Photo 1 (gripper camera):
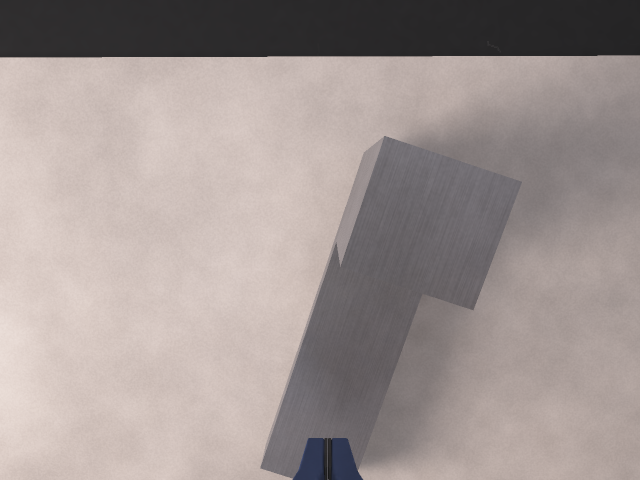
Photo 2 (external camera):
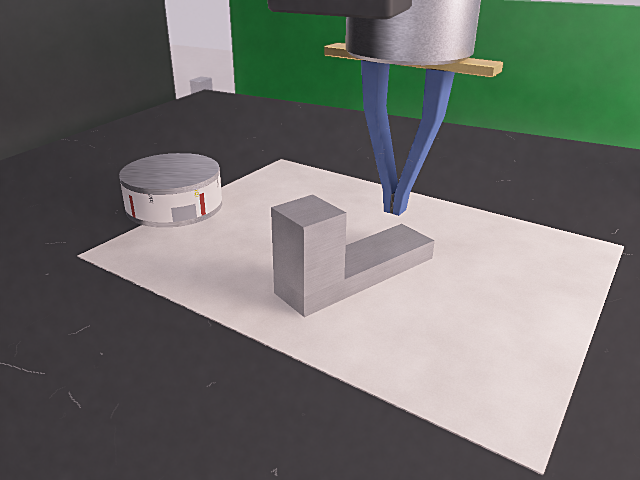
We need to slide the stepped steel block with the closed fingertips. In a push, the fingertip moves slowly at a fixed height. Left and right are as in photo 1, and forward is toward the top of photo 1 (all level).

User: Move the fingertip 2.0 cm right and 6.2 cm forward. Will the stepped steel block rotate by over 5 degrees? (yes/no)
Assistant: no

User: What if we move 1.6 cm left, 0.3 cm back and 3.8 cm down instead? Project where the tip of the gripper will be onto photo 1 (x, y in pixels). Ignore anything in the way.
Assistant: (287, 407)
